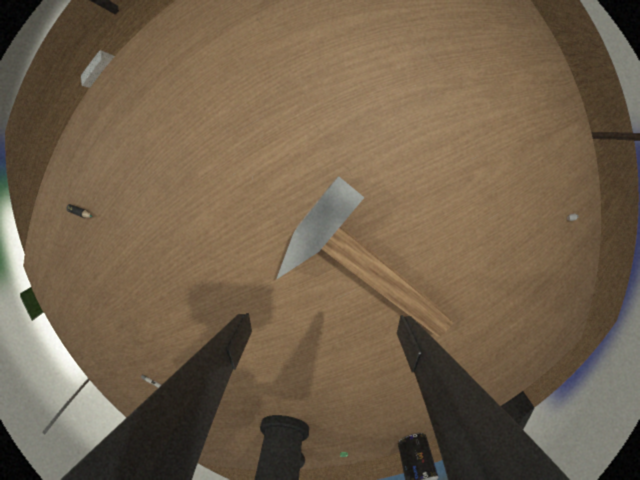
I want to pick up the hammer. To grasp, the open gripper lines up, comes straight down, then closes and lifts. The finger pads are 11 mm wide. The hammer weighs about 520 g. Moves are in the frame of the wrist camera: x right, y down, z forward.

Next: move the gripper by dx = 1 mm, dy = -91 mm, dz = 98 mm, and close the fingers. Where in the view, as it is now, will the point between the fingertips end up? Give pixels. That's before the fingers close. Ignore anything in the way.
(323, 179)

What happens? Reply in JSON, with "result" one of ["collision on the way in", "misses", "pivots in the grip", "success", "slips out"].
{"result": "slips out"}

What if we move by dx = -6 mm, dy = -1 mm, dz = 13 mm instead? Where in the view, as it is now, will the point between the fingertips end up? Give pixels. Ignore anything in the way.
(311, 314)

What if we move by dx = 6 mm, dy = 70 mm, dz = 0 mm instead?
(334, 432)

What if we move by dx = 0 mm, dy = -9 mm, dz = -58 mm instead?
(330, 390)

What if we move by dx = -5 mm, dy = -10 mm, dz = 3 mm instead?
(312, 303)
